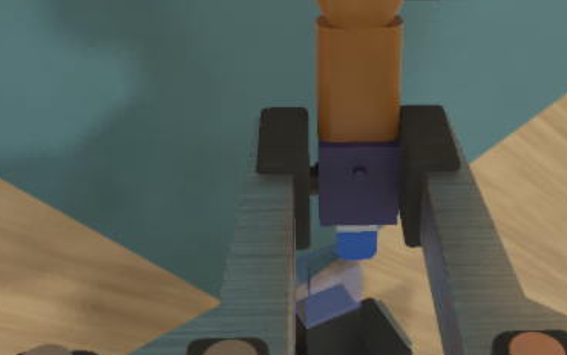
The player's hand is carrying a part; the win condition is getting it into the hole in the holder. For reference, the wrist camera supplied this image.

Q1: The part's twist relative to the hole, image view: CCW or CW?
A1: CW
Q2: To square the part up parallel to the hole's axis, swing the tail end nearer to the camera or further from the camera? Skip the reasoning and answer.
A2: Nearer
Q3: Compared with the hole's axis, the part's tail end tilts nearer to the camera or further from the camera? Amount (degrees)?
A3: 11° further
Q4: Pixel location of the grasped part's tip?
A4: [356, 255]
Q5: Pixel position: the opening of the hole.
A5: [324, 262]
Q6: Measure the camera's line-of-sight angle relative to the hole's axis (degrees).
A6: 42
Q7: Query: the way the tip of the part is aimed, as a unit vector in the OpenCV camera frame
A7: [0.00, 0.90, 0.44]
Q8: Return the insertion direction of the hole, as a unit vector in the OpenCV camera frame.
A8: [0.00, 0.80, 0.61]
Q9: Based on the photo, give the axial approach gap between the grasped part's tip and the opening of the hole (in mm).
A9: 1.5
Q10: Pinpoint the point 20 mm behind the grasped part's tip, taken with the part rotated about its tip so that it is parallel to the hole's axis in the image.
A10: [358, 146]
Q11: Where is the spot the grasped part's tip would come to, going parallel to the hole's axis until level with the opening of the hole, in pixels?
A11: [356, 263]
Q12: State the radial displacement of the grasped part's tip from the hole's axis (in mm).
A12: 4.5
